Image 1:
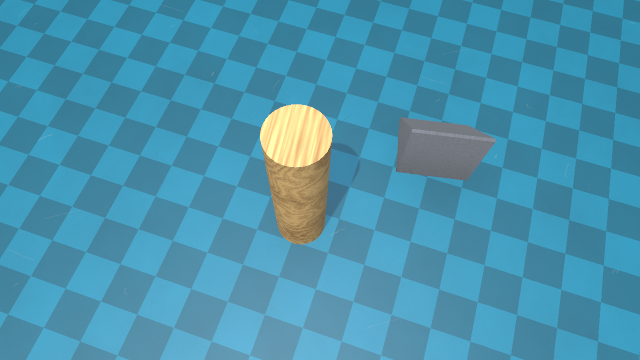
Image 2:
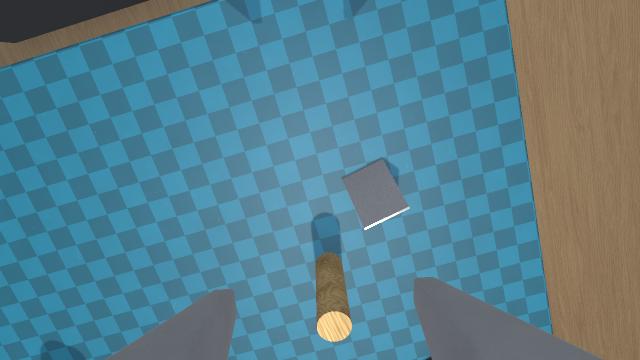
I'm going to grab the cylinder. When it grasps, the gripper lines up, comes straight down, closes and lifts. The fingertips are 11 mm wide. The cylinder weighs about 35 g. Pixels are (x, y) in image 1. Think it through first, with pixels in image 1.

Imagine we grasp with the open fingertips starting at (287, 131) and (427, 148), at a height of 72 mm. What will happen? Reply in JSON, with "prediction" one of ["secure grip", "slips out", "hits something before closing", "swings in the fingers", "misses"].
Way in: a finger hits the cylinder at (280, 107).
Answer: {"prediction": "hits something before closing"}
